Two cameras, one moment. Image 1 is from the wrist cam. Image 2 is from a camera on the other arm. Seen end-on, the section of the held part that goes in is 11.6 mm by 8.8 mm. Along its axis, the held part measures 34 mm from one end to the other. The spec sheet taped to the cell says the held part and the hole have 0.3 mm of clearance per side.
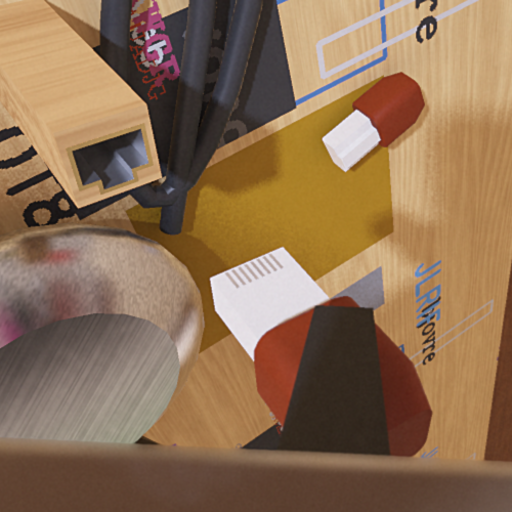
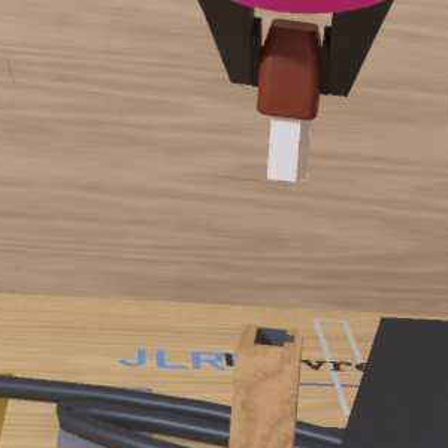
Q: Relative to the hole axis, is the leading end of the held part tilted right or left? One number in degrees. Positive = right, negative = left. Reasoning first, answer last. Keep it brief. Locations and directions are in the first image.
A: Leading end at [248, 277]
30 mm back along its center line: [370, 424]
If it were straight, that would be at [375, 420]
The difference has a component of 6.8 px left
At about 8.27 px/mm, that's 6.8 / 8.27 = 0.8 mm
Its back end leans asin(0.8 / 30) = 2° that way, so its leading end points right
Answer: +2

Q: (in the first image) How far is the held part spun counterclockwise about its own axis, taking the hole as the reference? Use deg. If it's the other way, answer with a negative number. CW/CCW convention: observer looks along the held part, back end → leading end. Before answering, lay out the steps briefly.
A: Across its leading end, its midline runs from [212, 293] to [282, 262]
Matched to the hole, that would run from [212, 293] to [282, 262]
So it's rolled about 0°
Answer: 0

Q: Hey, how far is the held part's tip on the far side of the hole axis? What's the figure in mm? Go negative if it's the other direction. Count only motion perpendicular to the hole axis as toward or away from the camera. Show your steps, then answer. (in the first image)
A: The first image: leading end at [248, 277], hole at [111, 157]
The second image: leading end at [282, 174], hole at [270, 337]
Let g be the gap along the axis, d the offset away from the first image's camera, and s the offset to the right in the first image
s ≈ 3.8 mm
In the first image it looks 24.2 mm out along the axis: 0.59 g + 0.81 d - 0.02 s = 24.2
In the second image it looks 38.1 mm out along the axis: 0.94 g + 0.12 d + 0.32 s = 38.1
Solving: g = 39.0 mm, d = 1.5 mm
Answer: +1.5

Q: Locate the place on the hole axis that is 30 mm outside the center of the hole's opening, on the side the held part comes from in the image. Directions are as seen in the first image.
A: [193, 254]

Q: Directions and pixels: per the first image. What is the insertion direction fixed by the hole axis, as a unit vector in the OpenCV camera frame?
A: [-0.60, -0.59, 0.53]

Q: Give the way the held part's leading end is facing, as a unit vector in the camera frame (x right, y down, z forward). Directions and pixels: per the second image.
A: [-0.14, 0.90, 0.42]

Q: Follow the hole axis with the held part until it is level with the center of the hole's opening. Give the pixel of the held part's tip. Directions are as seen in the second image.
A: [271, 331]

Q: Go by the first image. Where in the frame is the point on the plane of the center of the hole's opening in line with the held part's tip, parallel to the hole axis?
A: [133, 149]
